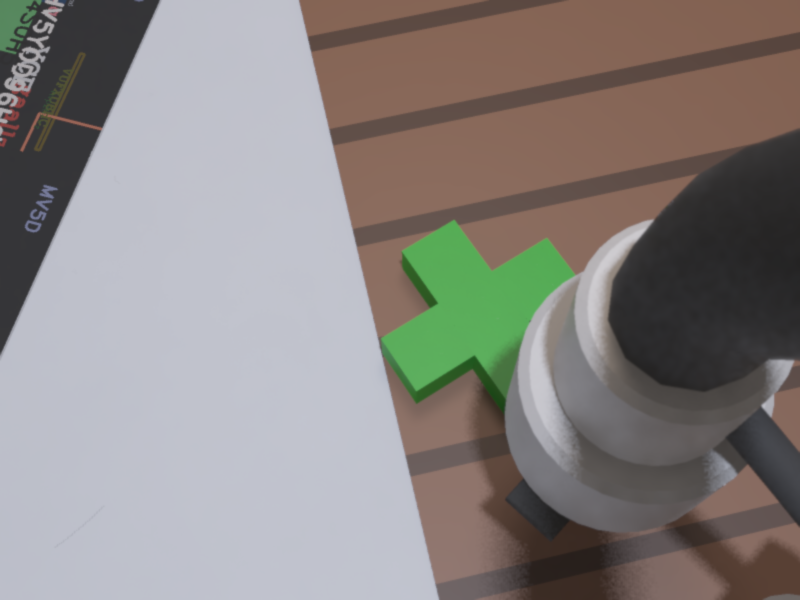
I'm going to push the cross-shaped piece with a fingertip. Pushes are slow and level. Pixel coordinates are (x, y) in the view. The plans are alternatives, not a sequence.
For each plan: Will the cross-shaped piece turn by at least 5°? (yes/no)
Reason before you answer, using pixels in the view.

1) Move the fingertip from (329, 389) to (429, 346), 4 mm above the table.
Center of mass: (482, 320)
Looking along the push, its line passes 1 mm left of the center of mass.
That leaves almost no lever to turn it.
Answer: no

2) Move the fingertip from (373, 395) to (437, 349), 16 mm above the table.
Center of mass: (482, 320)
The line of the push goes through the center of mass.
That leaves almost no lever to turn it.
Answer: no

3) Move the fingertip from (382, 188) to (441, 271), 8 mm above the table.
Center of mass: (482, 320)
Looking along the push, its line passes 2 mm right of the center of mass.
That leaves almost no lever to turn it.
Answer: no

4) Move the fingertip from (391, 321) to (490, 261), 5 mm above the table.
Center of mass: (482, 320)
Looking along the push, its line passes 24 mm left of the center of mass.
Pushing on the left turns it clockwise.
Answer: yes

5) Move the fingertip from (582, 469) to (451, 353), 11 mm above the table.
Center of mass: (482, 320)
Looking along the push, its line passes 22 mm left of the center of mass.
Pushing on the left turns it clockwise.
Answer: yes

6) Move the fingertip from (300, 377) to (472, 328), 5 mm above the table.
Center of mass: (482, 320)
Looking along the push, its line passes 1 mm right of the center of mass.
That leaves almost no lever to turn it.
Answer: no

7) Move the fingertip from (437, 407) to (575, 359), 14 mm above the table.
Center of mass: (482, 320)
Looking along the push, its line passes 33 mm right of the center of mass.
Pushing on the right turns it counterclockwise.
Answer: yes

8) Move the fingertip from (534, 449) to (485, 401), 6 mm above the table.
Center of mass: (482, 320)
Looking along the push, its line passes 25 mm left of the center of mass.
Pushing on the left turns it clockwise.
Answer: yes
